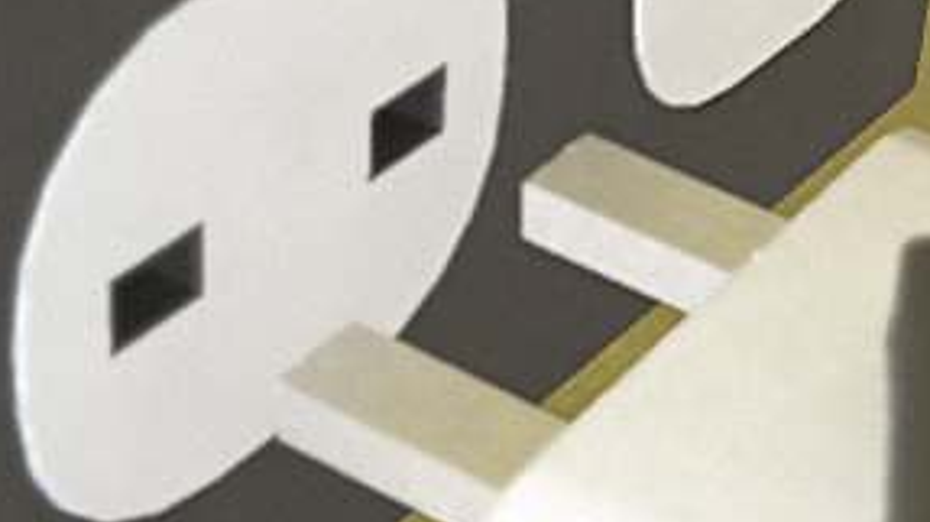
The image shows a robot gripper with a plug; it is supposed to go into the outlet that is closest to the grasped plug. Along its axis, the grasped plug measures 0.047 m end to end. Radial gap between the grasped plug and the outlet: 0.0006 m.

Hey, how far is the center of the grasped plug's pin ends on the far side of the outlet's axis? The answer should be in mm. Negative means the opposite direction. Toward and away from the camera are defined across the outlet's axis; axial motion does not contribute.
1
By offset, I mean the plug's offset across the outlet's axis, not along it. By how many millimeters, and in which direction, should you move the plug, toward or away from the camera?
1 mm toward the camera
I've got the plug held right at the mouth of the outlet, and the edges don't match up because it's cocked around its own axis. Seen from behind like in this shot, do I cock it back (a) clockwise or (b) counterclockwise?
a
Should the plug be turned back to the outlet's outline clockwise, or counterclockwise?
clockwise
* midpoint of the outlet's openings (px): (289, 200)
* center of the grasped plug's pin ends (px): (435, 273)
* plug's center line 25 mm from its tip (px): (813, 450)
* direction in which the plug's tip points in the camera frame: [-0.86, -0.36, 0.36]
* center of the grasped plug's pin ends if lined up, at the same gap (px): (430, 266)
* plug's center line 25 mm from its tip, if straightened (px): (813, 450)
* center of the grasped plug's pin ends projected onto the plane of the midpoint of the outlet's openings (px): (296, 207)
